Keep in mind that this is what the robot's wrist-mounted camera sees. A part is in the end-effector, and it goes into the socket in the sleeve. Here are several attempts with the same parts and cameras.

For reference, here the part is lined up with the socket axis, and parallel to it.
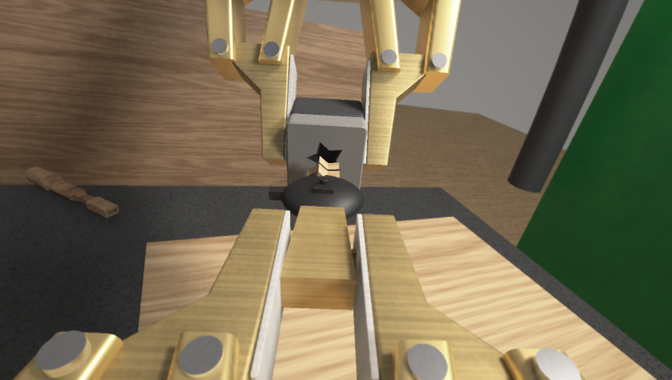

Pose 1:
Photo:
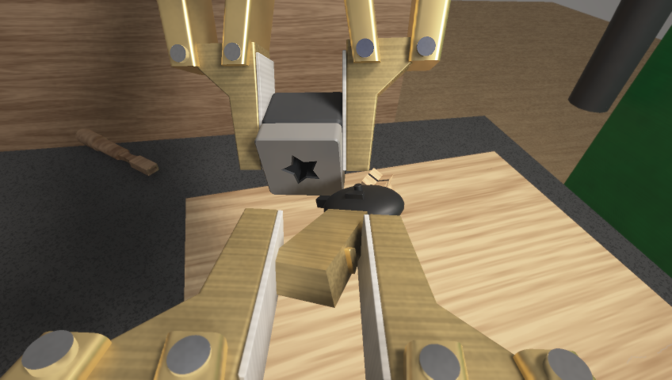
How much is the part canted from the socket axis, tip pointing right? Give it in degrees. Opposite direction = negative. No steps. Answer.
23
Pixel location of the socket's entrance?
[301, 170]
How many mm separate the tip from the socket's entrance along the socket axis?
2.2 mm

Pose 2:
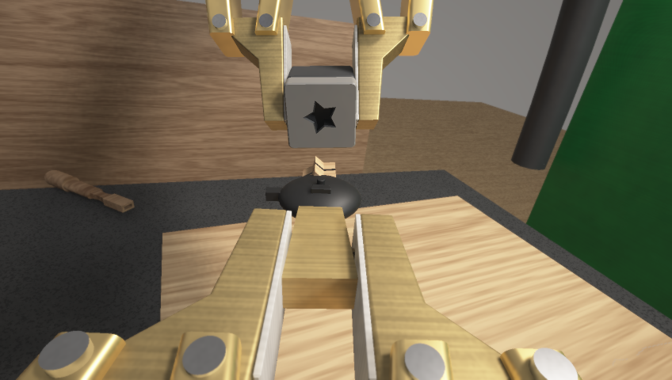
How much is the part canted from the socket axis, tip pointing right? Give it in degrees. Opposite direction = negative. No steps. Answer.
-1
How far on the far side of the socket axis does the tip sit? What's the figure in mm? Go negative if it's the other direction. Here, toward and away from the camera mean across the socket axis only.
6.7
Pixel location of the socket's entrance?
[321, 117]
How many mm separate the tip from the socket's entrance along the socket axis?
22.1 mm

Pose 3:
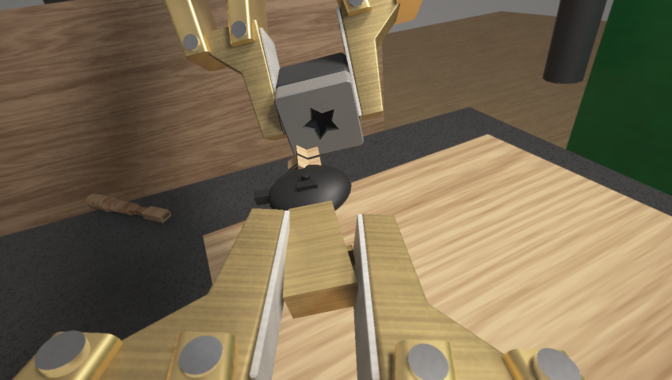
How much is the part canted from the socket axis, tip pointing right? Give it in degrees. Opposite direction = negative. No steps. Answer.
-5
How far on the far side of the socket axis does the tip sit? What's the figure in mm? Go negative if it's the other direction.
2.2
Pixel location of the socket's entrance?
[321, 123]
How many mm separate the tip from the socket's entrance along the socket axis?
14.2 mm

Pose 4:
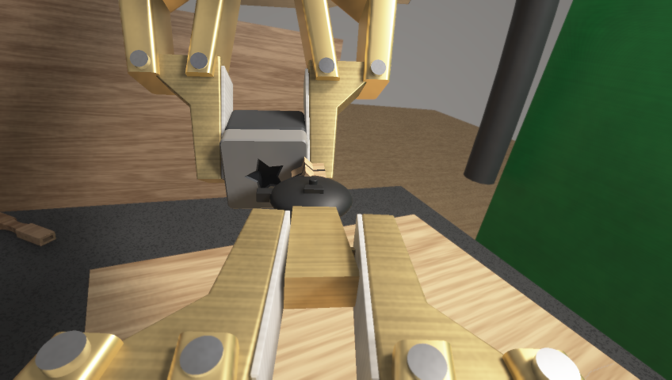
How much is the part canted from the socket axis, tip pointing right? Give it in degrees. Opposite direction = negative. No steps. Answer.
0
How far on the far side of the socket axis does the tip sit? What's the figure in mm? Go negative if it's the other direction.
-2.0
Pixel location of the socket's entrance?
[266, 176]
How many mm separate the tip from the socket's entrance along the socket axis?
0.2 mm
